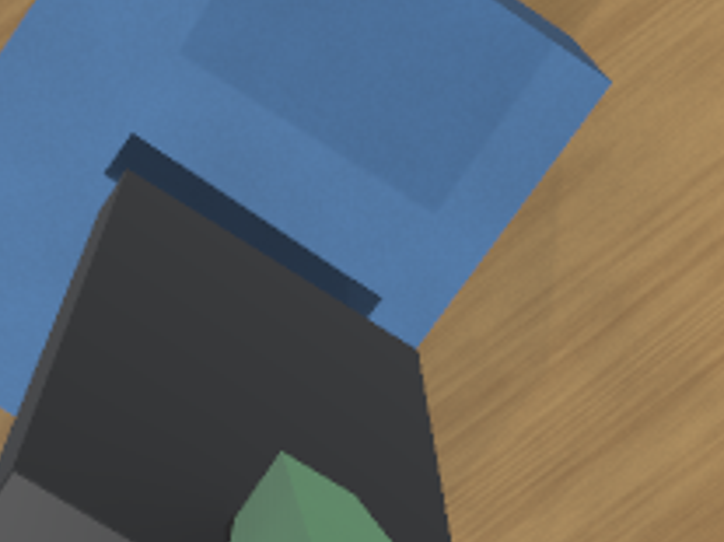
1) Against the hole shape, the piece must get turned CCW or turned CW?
CW
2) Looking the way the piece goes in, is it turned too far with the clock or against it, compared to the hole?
Against it
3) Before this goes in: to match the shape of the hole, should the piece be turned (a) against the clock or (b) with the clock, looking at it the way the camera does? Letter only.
b
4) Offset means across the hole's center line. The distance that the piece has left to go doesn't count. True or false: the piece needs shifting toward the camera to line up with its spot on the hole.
False
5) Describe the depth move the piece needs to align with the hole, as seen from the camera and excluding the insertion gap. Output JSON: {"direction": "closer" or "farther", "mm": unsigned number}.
{"direction": "farther", "mm": 5.4}
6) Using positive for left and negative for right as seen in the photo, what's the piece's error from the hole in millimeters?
-2.3 mm
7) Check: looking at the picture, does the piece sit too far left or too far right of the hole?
Too far right
